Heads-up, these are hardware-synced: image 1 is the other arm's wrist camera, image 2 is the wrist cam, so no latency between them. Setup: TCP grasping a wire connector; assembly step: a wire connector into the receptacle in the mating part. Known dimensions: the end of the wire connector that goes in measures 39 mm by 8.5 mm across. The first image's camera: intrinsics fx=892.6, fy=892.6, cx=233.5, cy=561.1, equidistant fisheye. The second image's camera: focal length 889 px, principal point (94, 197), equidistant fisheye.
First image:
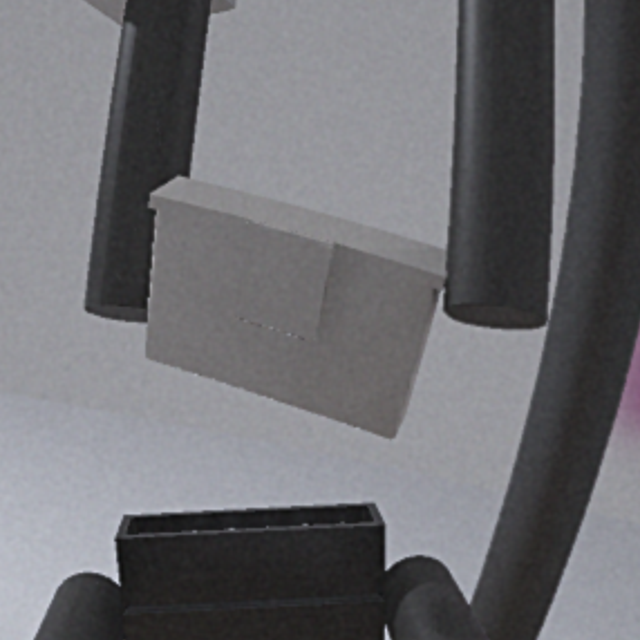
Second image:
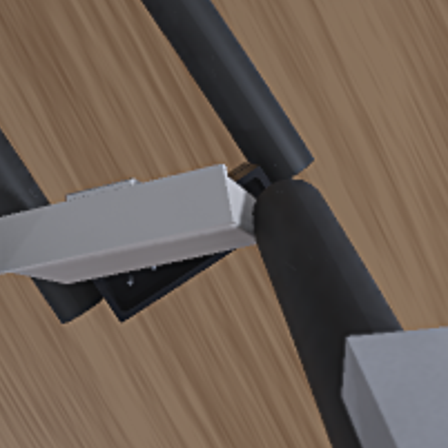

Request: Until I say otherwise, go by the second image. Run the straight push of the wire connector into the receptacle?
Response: Not yet. Tilt the wire connector's tail end 21 degrees right and 14 degrees down in the image, pivoting on its leading end. Twist it 22 degrees counterclockwise, as seen from its tail end. Move the wire connector 8 mm right and 4 mm down in the image. Then guide it straight in.

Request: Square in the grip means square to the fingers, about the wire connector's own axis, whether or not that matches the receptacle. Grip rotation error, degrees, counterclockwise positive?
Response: +5°

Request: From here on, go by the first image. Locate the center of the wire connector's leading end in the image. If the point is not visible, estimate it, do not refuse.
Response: (274, 384)

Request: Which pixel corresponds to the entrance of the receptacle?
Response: (249, 519)

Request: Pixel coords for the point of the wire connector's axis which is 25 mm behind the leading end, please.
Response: (301, 229)

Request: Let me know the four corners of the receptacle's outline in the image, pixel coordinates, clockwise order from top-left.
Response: (131, 517), (367, 505), (375, 522), (124, 535)

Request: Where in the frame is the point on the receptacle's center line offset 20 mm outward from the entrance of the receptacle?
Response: (243, 397)

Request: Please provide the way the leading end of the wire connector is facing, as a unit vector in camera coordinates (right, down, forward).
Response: [-0.12, 0.71, 0.69]

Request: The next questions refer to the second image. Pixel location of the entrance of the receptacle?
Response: (190, 245)

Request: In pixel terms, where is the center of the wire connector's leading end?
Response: (157, 242)

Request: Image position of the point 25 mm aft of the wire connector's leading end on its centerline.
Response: (106, 222)

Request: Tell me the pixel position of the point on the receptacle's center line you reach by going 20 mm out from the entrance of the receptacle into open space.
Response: (199, 258)

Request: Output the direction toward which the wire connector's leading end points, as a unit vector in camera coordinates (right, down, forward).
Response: [0.38, 0.17, 0.91]

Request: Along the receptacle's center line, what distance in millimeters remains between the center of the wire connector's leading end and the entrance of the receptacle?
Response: 23 mm

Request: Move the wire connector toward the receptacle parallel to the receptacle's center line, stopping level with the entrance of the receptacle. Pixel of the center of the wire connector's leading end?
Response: (152, 228)

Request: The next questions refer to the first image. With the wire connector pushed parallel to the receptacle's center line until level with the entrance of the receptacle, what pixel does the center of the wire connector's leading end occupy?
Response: (280, 532)
